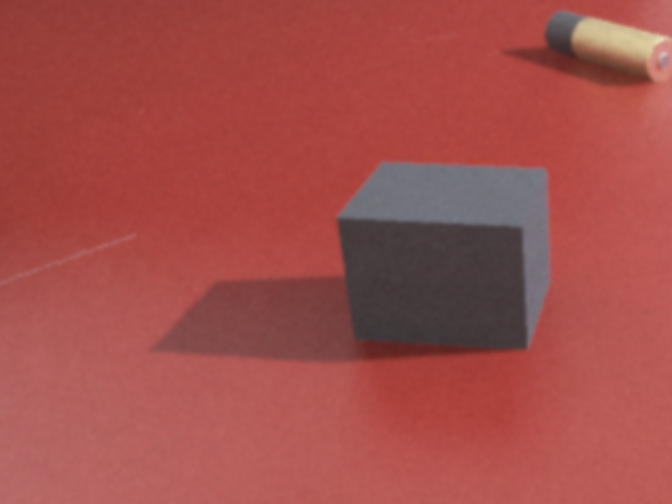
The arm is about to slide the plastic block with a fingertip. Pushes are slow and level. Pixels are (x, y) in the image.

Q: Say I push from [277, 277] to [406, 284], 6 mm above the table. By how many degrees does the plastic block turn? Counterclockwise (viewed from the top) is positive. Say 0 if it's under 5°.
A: 0
